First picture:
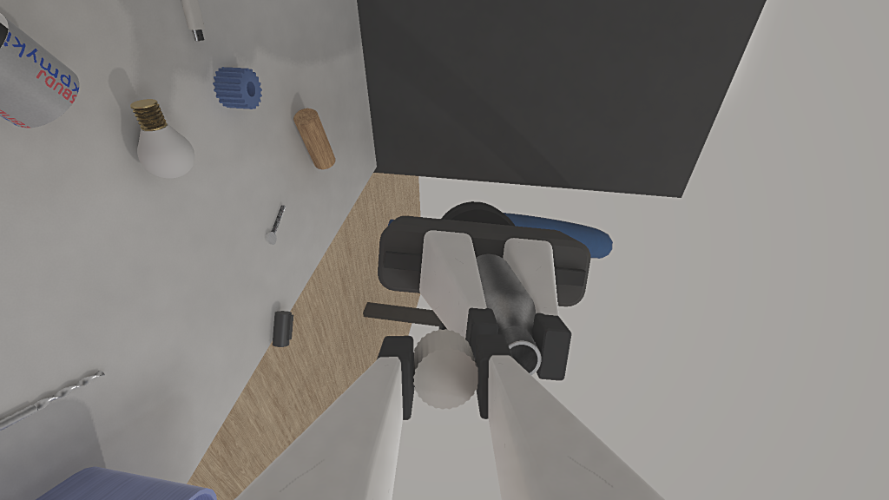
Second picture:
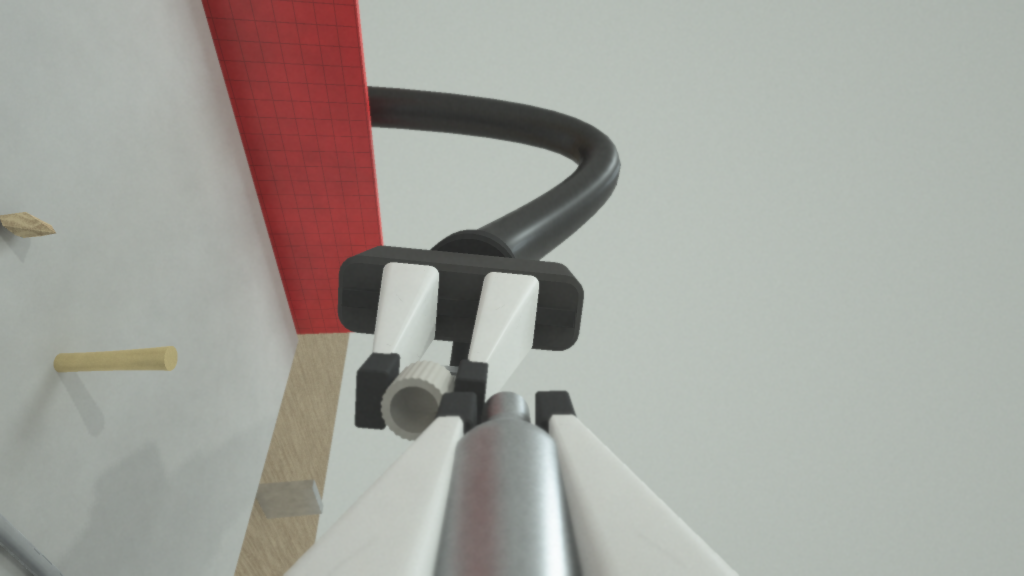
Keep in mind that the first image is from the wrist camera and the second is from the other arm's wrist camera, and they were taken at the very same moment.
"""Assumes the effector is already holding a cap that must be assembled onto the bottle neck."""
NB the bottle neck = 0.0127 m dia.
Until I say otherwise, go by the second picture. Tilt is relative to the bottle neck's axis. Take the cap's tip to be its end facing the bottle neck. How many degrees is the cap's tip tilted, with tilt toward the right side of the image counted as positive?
-5°

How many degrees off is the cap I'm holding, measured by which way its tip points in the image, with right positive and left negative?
-5°

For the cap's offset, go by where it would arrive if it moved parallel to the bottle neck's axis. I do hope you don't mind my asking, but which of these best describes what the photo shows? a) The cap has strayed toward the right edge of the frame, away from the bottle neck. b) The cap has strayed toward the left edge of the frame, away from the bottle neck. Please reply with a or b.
b
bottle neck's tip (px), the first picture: (521, 360)
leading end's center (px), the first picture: (442, 357)
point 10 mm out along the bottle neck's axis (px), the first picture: (527, 375)
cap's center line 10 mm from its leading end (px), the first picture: (445, 372)
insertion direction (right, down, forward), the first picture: [0.00, -0.19, 0.98]
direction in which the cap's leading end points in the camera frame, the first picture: [-0.08, -0.19, 0.98]
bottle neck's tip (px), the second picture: (505, 413)
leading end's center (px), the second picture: (414, 409)
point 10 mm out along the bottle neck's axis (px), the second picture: (505, 397)
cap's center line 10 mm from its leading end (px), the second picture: (423, 395)
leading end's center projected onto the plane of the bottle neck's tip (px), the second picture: (413, 411)
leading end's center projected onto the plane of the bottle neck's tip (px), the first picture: (442, 355)
